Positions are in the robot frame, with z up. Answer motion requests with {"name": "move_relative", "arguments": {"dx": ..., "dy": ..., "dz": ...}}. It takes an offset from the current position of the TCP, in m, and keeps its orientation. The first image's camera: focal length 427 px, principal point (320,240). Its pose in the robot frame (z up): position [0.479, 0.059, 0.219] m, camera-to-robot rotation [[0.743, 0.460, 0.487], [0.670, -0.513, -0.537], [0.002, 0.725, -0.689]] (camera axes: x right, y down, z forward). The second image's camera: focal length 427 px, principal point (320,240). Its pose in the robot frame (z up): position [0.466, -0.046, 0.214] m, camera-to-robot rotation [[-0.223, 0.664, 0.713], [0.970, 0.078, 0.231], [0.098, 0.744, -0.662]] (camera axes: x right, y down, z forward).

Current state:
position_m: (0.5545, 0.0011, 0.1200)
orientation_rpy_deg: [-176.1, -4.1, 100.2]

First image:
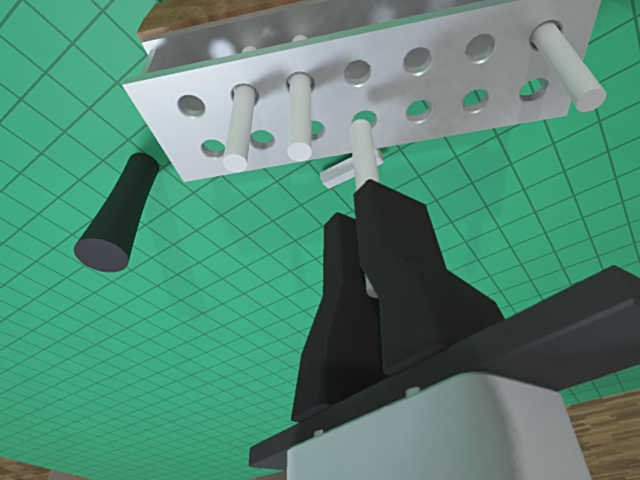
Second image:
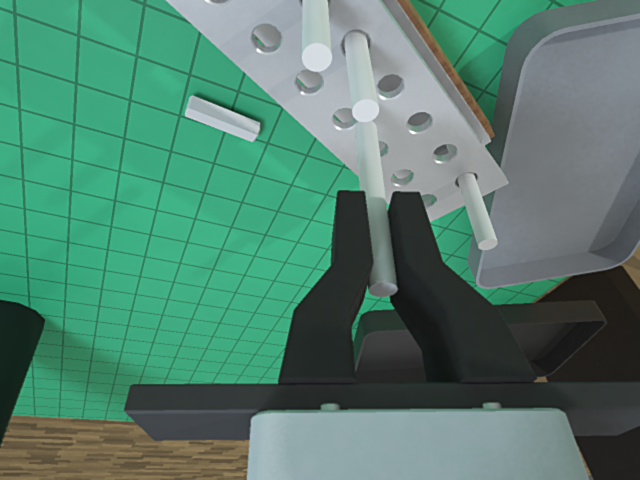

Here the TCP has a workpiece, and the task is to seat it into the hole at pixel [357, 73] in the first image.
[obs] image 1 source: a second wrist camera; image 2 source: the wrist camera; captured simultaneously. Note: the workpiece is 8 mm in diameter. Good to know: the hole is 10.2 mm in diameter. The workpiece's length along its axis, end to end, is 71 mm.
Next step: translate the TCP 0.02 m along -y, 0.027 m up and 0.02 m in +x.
{"name": "move_relative", "arguments": {"dx": 0.0200, "dy": -0.0200, "dz": 0.0270}}
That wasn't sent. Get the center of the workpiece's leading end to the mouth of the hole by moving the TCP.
{"name": "move_relative", "arguments": {"dx": -0.0099, "dy": 0.0097, "dz": -0.0148}}
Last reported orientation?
[-176.1, -4.1, 100.2]
